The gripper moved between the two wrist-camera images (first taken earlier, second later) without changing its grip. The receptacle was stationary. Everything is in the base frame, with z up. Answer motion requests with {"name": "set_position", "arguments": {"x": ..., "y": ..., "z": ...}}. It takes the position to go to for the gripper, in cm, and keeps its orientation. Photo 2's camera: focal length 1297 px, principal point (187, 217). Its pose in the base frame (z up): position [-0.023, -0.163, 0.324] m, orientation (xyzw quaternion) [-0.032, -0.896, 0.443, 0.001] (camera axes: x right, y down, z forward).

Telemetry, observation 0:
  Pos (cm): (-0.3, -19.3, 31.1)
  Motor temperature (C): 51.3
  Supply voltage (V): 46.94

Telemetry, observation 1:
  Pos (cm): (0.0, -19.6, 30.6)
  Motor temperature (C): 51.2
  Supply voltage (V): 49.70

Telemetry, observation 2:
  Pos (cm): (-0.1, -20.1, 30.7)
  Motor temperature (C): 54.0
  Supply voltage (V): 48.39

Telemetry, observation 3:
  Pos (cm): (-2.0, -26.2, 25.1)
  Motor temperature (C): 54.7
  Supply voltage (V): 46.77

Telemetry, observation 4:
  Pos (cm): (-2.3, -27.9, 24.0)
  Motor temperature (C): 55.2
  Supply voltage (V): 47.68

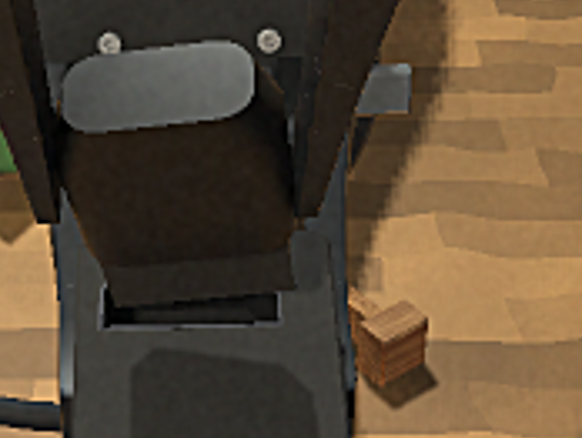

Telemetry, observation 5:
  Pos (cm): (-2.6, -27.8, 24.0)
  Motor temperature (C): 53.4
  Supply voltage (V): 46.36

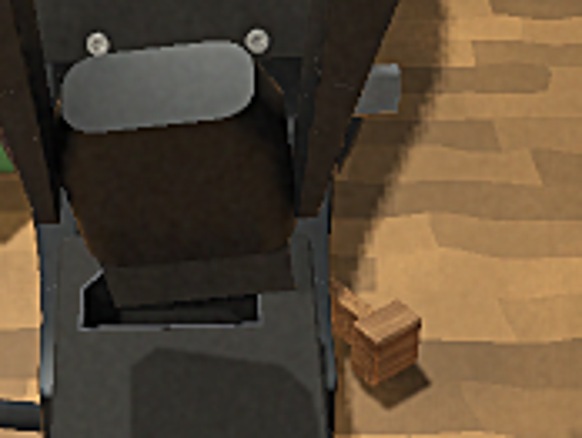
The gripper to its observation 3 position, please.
{"name": "set_position", "arguments": {"x": -2.0, "y": -26.2, "z": 25.1}}

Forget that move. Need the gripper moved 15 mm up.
{"name": "set_position", "arguments": {"x": -2.6, "y": -27.8, "z": 25.5}}
